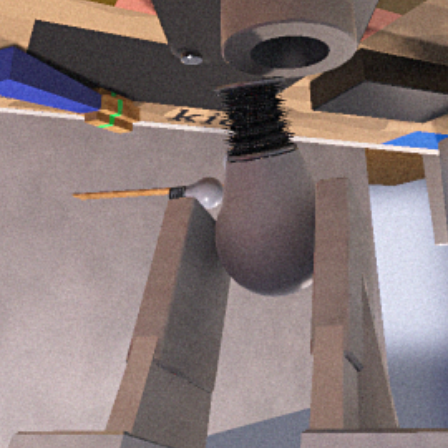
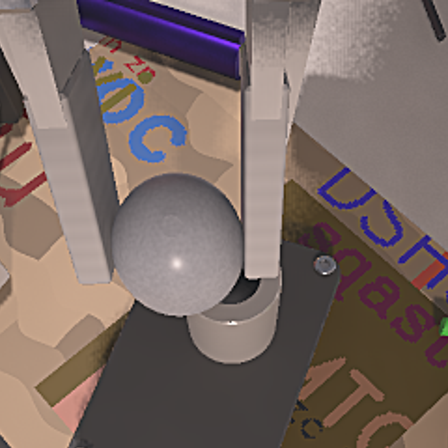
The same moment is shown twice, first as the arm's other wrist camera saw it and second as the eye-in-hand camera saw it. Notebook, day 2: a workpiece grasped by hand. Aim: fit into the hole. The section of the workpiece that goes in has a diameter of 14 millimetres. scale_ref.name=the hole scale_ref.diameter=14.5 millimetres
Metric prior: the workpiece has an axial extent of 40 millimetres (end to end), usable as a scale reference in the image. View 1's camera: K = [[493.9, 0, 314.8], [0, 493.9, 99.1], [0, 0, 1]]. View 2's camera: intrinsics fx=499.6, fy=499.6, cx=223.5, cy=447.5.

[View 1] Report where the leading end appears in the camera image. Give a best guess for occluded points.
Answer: (249, 82)

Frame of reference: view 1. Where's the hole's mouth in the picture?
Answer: (290, 53)

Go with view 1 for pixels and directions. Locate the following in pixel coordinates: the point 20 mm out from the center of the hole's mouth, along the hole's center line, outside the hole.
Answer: (296, 162)

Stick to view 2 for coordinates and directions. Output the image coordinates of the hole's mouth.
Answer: (230, 277)

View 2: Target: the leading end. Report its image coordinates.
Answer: (190, 283)

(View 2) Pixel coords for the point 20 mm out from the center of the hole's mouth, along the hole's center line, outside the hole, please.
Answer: (228, 219)

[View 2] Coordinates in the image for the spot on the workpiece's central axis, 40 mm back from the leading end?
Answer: (171, 226)

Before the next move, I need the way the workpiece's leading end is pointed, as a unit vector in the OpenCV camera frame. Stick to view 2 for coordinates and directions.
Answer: [0.00, -0.11, 0.99]

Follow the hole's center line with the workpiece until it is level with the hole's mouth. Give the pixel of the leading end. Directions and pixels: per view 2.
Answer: (191, 290)

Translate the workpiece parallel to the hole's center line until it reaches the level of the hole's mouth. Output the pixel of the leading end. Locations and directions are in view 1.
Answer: (248, 68)

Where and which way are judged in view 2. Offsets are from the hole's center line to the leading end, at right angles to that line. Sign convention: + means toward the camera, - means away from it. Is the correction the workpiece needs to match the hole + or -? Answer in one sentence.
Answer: The correction is -.

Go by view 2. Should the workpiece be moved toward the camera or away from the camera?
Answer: away from the camera

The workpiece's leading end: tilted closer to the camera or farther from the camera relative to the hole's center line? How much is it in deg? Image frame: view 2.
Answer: Farther, 20°

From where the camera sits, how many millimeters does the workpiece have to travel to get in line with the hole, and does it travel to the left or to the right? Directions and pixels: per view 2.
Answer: 10 mm, to the right

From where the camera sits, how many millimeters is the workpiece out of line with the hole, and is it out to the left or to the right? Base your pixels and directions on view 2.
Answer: 10 mm, to the left
